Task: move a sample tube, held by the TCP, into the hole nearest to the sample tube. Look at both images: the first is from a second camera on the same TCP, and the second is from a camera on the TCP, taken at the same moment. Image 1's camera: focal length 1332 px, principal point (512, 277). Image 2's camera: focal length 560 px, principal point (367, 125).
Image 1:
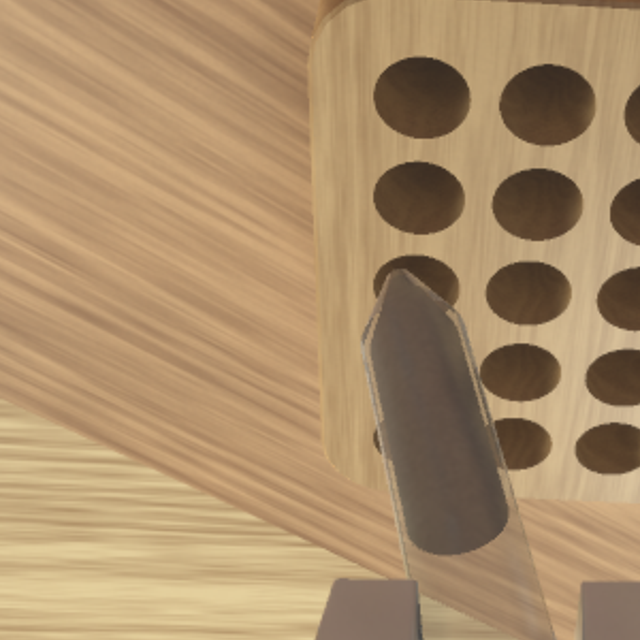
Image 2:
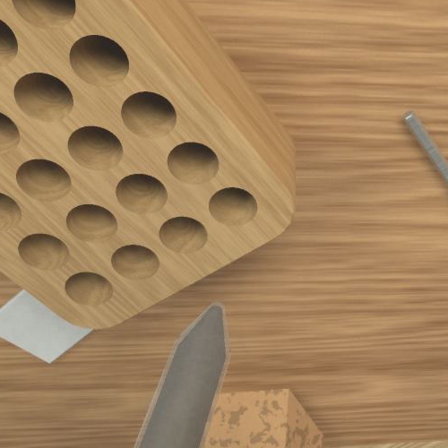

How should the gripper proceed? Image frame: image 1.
Tilt the sample tube's rear end 12 degrees left and 2 degrees to the far side, pivoting on its tip. Shift the sample tube 1 mm right. Then slide it straight in.
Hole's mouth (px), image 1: (422, 98)
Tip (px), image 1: (399, 278)
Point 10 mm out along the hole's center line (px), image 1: (417, 143)
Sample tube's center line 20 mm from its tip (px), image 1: (430, 406)
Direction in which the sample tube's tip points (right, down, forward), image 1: [-0.22, -0.63, 0.74]
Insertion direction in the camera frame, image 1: [0.00, -0.65, 0.76]
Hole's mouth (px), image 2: (233, 207)
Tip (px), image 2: (217, 305)
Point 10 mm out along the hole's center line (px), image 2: (229, 231)
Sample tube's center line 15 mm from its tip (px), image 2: (194, 373)
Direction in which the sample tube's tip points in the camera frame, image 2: [0.07, -0.58, 0.81]
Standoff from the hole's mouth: 35 mm
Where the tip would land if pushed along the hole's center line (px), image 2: (234, 205)
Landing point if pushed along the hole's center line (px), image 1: (417, 100)

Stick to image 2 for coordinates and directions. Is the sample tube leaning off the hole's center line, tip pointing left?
No
